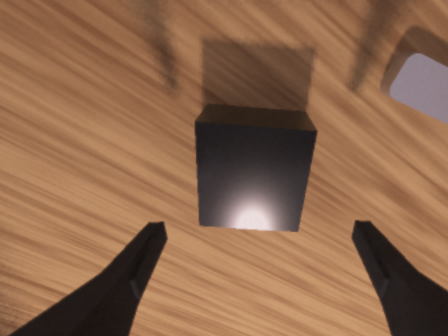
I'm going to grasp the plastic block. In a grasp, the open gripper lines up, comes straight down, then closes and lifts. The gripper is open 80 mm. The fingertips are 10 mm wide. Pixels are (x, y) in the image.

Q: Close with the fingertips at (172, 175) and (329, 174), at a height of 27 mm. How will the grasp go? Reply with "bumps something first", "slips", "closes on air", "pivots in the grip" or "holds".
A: holds
